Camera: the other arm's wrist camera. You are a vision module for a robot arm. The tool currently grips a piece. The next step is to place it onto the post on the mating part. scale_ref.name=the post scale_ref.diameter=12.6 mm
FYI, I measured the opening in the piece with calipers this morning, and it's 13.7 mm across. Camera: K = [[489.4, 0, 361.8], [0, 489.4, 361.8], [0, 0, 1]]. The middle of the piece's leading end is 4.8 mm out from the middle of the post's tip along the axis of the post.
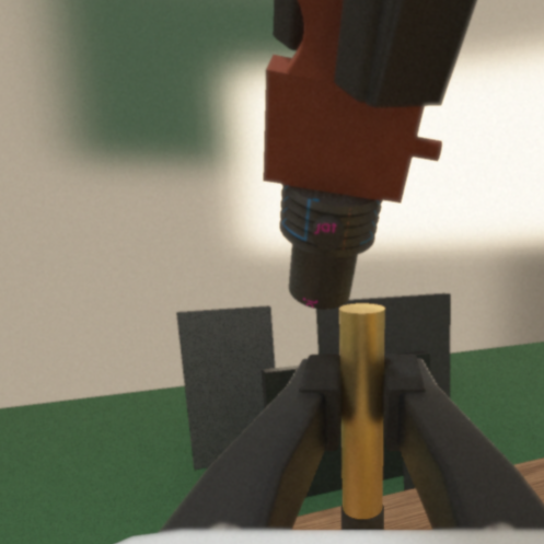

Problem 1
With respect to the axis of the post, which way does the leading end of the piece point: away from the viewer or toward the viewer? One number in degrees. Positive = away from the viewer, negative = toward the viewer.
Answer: 27.3

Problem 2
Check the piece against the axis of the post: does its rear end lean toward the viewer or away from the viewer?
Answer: toward

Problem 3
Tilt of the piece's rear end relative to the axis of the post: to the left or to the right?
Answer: right

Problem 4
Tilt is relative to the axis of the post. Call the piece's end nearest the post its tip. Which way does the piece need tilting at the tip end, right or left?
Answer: Right

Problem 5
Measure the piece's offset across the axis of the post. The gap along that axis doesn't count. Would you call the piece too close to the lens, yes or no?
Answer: No

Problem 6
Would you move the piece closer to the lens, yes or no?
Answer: Yes

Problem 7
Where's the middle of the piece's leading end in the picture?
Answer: (319, 290)

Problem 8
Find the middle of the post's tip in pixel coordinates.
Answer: (362, 308)

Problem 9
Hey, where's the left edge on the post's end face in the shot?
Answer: (339, 308)

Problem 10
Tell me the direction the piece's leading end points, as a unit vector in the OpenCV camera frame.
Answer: [-0.17, 0.69, 0.70]

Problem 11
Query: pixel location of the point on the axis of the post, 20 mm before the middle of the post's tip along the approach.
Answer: (361, 234)

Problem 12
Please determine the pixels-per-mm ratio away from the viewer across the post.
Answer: 0.8

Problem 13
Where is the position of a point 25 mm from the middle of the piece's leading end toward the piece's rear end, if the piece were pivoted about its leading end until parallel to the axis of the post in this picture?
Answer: (316, 195)
